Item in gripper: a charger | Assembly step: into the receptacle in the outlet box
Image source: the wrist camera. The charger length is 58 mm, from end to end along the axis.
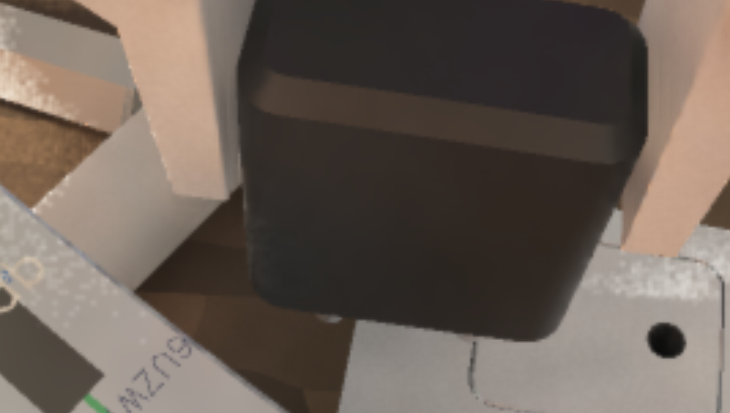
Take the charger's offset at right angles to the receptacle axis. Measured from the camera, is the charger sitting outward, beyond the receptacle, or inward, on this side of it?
Inward

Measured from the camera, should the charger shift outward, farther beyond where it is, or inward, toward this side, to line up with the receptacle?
Outward

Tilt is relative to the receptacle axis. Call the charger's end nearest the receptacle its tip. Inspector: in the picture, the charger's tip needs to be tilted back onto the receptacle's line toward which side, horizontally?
Right

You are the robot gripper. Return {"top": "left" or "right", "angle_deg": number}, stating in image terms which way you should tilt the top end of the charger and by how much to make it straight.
{"top": "left", "angle_deg": 2}

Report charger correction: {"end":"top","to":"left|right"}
{"end":"top","to":"left"}

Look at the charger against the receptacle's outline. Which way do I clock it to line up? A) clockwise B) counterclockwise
A

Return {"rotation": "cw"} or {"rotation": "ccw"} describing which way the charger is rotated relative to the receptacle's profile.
{"rotation": "ccw"}

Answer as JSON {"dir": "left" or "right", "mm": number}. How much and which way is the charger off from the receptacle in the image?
{"dir": "left", "mm": 27}
